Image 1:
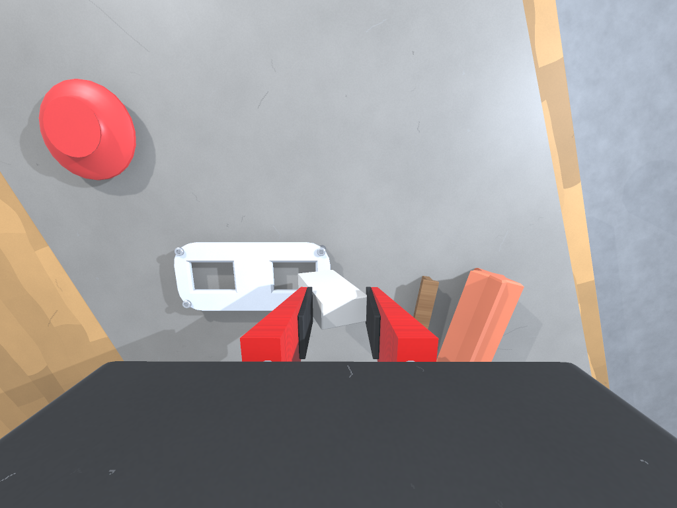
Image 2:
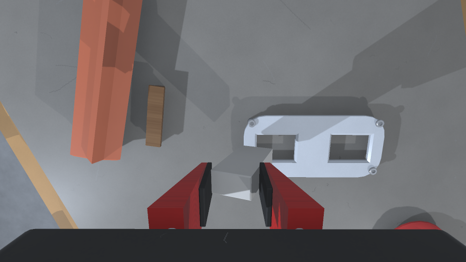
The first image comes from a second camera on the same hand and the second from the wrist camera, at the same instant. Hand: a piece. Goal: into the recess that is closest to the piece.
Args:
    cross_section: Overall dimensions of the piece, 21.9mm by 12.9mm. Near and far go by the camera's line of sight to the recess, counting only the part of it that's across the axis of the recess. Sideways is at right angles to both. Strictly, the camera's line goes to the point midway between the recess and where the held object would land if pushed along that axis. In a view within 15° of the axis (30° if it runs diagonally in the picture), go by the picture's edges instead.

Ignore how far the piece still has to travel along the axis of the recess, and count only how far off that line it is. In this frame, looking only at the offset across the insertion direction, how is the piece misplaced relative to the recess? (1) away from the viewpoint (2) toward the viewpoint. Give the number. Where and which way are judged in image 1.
2
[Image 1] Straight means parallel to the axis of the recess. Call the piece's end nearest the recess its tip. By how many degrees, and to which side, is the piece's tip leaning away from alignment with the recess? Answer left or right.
19 degrees, left
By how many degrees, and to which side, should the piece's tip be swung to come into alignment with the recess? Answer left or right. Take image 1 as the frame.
19 degrees, right
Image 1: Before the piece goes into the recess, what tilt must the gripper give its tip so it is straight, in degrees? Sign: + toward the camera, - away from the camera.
+9°
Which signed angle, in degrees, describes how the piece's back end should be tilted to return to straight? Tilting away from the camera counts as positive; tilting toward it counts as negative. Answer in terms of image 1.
+9°
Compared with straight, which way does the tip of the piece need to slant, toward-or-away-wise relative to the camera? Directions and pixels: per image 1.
Toward the camera
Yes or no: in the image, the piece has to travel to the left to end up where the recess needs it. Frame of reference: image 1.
Yes
